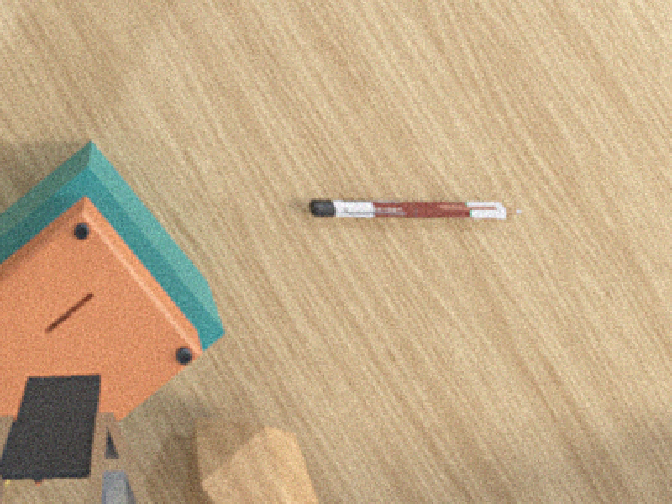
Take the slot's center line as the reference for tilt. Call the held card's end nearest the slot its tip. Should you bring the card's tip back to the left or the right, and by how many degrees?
The left, 3°
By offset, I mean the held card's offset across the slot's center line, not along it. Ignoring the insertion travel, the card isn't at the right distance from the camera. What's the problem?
It's too close to the camera.
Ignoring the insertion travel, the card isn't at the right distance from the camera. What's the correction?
Move it farther from the camera.
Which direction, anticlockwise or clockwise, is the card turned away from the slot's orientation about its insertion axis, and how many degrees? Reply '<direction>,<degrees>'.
clockwise,35
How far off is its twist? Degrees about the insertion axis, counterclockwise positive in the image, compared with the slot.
-35
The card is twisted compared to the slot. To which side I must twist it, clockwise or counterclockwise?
Counterclockwise
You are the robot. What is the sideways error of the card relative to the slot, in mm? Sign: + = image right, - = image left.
+1.1 mm
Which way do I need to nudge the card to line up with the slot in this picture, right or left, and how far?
Left, 1.1 mm
